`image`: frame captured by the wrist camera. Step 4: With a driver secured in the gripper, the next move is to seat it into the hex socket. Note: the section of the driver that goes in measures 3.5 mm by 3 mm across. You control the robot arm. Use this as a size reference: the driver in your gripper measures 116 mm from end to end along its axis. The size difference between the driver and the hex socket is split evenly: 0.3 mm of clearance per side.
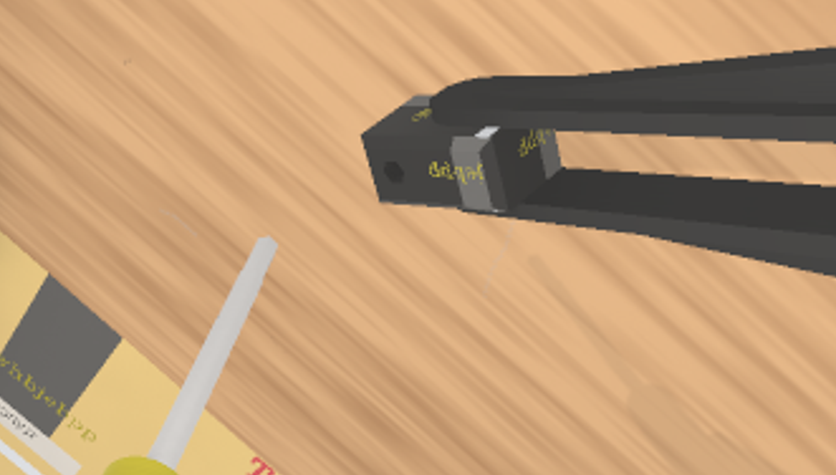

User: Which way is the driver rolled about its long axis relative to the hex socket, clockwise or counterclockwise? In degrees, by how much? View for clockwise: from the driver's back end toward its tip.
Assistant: Unclear from this view: somewhere between 19° clockwise and 19° counterclockwise. I'd look again from closer, or from another side.

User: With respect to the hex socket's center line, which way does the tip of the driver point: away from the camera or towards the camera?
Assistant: away

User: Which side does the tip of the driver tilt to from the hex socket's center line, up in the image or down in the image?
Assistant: up

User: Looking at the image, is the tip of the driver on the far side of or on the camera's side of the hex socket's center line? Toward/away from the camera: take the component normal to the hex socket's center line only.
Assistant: far side

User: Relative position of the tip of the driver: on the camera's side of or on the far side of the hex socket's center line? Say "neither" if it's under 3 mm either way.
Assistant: far side

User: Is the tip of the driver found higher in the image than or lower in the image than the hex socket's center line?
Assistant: higher

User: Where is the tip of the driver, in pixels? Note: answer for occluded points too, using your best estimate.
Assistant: [267, 245]

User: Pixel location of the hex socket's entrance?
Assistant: [393, 172]

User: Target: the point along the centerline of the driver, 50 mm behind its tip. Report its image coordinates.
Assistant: [164, 457]

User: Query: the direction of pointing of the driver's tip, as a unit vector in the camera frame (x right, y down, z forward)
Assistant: [0.26, -0.54, 0.80]

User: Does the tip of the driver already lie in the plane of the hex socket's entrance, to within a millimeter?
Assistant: no

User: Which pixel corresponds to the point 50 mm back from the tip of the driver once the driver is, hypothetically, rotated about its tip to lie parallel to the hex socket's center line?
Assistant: [2, 442]
